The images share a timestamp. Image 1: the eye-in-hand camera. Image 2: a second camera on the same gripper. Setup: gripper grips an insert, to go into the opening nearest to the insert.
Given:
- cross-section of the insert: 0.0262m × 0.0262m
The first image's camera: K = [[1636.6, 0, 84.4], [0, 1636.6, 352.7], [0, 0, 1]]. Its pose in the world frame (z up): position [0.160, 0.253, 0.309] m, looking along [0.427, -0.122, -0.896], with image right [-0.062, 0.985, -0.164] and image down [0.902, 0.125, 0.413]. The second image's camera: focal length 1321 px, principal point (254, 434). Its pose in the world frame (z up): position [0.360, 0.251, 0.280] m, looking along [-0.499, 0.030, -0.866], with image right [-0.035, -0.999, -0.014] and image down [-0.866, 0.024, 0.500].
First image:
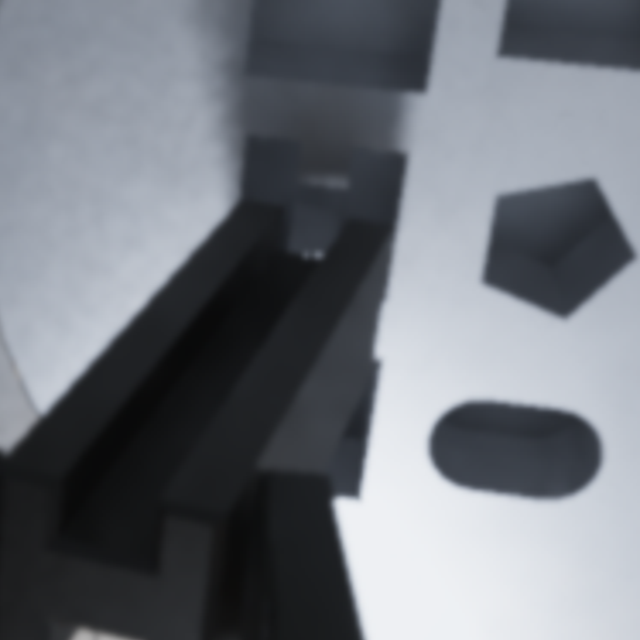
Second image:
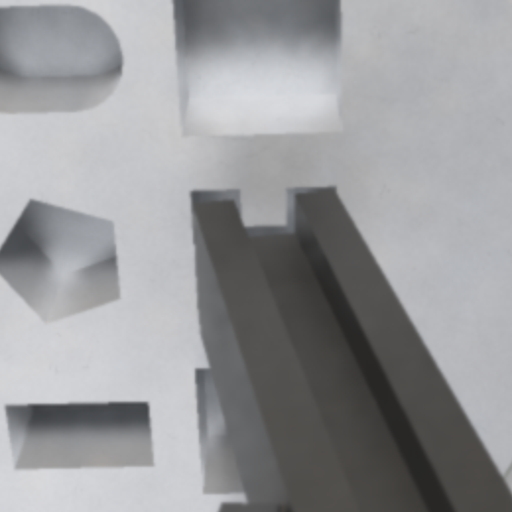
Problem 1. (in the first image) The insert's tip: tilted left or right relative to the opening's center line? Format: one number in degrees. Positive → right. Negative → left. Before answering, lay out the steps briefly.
Tip at (308, 283)
50 mm back along its center line: (234, 394)
If it were straight, that would be at (293, 416)
The difference has a component of 61.5 px left
At about 7.09 px/mm, that's 61.5 / 7.09 = 8.7 mm
Its tail end leans asin(8.7 / 50) = 10° that way, so its tip points right
Final answer: 10
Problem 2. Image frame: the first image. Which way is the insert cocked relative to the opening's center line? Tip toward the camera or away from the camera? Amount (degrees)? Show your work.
Tip at (308, 283)
50 mm back along its center line: (234, 394)
If it were straight, that would be at (293, 416)
The difference has a component of 12.8 px toward the camera
At about 6.31 px/mm, that's 12.8 / 6.31 = 2.0 mm
Its tail end leans asin(2.0 / 50) = 2° that way, so its tip points away from the camera
Final answer: Away, 2 degrees
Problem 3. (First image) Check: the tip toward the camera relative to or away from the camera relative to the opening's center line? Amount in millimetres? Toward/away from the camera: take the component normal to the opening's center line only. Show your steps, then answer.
The first image: tip at (308, 283), opening at (317, 220)
The second image: tip at (264, 260), opening at (265, 256)
Let g be the gap along the axis, d the offset away from the first image's camera, and s the offset to the right in the first image
s ≈ -0.3 mm
In the first image it looks 10.7 mm out along the axis: 0.34 g + 0.94 d = 10.7
In the second image it looks 0.7 mm out along the axis: 0.38 g - 0.92 d + 0.06 s = 0.7
Solving: g = 15.7 mm, d = 5.7 mm
Final answer: Away, 5.7 mm
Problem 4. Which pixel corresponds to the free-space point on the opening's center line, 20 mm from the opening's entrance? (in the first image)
(312, 261)
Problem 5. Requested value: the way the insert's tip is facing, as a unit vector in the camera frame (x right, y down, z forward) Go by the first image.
[0.33, -0.35, 0.88]
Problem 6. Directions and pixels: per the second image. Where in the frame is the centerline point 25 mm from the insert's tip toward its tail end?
(289, 320)
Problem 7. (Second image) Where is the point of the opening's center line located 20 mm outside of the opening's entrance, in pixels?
(264, 297)
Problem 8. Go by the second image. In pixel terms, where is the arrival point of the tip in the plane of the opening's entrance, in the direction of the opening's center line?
(265, 229)
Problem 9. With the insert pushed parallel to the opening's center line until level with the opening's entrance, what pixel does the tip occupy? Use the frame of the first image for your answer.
(312, 250)
